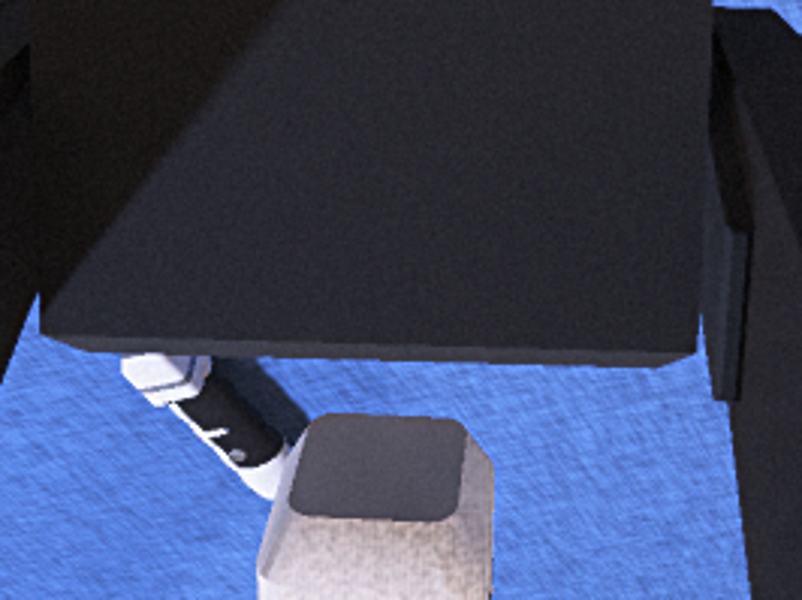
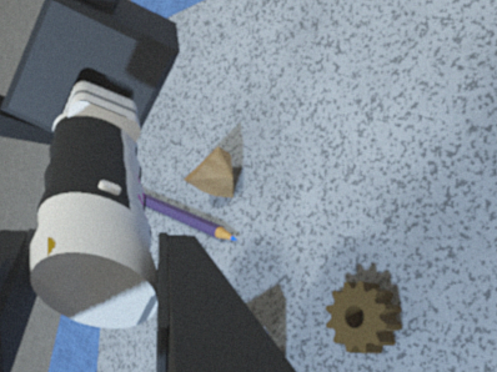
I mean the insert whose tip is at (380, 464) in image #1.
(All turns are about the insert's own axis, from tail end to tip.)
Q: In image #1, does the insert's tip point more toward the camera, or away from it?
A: toward
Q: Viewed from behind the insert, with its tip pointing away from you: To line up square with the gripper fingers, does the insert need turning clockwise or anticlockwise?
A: anticlockwise
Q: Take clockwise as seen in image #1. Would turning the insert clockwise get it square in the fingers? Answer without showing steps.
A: yes
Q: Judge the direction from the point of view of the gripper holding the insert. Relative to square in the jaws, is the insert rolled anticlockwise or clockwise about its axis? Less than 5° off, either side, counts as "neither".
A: clockwise
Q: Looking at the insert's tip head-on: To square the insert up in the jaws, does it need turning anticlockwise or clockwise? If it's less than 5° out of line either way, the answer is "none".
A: clockwise
